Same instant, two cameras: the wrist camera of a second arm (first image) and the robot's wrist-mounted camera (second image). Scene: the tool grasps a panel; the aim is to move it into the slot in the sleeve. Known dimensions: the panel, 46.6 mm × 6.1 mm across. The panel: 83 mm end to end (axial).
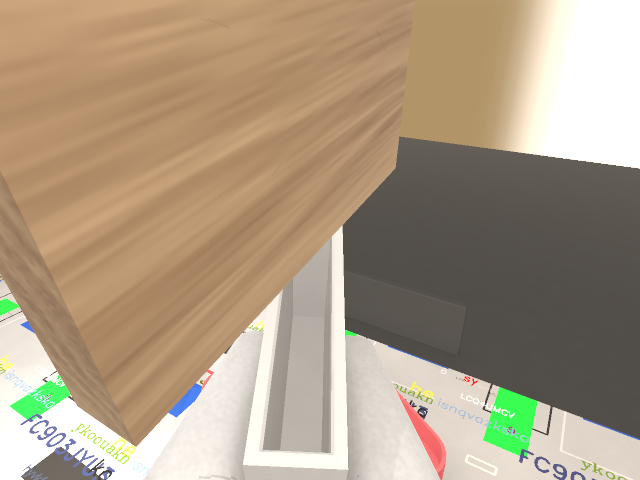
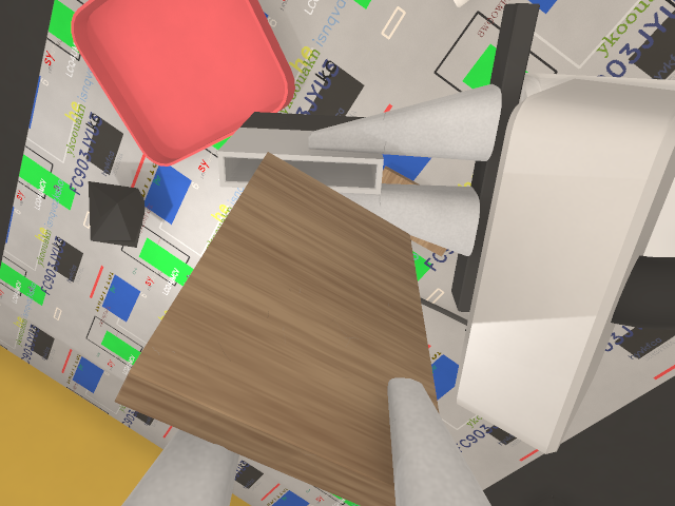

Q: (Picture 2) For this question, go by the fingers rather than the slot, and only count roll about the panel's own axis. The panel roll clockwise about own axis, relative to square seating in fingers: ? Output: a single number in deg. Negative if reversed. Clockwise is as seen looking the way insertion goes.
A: 28
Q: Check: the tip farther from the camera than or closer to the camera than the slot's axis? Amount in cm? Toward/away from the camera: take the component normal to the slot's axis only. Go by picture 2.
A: 0.0 cm
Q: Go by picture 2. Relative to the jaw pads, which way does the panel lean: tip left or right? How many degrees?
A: Right, 2 degrees
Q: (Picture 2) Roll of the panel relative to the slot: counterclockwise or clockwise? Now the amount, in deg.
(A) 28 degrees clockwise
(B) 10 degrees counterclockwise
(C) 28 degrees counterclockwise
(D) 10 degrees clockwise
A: A
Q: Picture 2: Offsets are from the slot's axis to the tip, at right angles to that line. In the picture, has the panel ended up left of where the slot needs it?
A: No
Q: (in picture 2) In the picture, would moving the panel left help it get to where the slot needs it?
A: Yes
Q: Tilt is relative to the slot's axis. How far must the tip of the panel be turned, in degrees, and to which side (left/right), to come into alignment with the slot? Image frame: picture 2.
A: 2 degrees, left
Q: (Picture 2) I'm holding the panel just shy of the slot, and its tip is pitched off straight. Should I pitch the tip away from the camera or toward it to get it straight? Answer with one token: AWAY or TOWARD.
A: AWAY
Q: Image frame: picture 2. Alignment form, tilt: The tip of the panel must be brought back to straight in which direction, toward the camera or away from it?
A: The tip must be brought back 3° away from the camera.
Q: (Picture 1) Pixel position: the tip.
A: [287, 250]
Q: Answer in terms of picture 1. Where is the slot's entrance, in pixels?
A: [307, 295]
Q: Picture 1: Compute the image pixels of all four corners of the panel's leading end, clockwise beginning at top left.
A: [78, 408], [356, 159], [395, 169], [136, 448]
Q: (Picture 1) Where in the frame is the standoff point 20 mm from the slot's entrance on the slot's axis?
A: [310, 186]
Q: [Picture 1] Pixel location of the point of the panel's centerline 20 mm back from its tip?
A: [275, 55]
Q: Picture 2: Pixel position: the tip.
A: [336, 202]
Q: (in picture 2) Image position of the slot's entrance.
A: [300, 173]
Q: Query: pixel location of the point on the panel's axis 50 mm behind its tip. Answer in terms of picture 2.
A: [319, 307]
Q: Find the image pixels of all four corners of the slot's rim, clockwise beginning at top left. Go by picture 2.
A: [223, 157], [377, 164], [375, 188], [225, 181]
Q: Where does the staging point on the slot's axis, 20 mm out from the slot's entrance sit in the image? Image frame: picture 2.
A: [294, 195]
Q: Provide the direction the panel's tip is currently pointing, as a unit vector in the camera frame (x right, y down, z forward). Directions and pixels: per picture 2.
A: [0.06, -0.49, 0.87]
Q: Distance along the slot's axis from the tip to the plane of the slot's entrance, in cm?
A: 1.9 cm
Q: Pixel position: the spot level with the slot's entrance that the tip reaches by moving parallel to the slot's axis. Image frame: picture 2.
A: [337, 181]
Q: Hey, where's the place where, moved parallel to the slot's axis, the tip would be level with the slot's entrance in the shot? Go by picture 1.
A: [288, 357]
